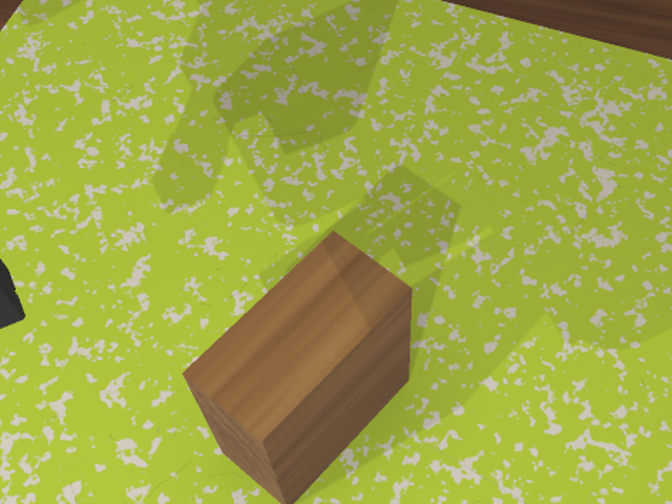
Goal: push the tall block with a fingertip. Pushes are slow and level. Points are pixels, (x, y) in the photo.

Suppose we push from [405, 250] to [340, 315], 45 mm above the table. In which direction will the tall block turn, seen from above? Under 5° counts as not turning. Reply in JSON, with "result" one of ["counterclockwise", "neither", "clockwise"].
{"result": "neither"}
